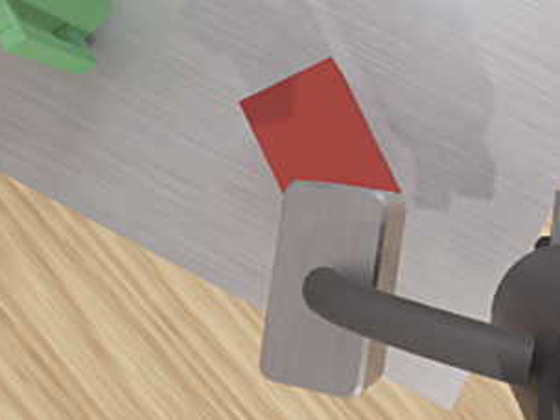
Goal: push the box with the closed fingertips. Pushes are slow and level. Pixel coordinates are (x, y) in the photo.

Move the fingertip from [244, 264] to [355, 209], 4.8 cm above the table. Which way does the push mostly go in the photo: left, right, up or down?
right

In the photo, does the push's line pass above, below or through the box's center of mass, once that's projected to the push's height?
Below it

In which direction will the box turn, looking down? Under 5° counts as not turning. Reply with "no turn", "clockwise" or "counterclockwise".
counterclockwise
